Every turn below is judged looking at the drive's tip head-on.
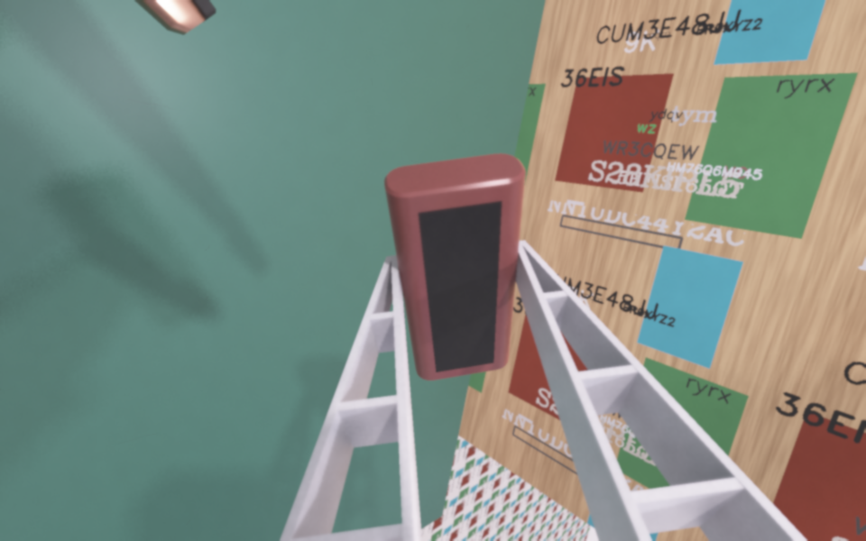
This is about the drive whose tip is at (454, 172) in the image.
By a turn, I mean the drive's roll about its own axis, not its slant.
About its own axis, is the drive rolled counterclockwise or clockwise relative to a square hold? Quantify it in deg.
Counterclockwise, 2 degrees
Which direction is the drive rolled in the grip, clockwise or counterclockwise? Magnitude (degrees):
Counterclockwise, 2 degrees
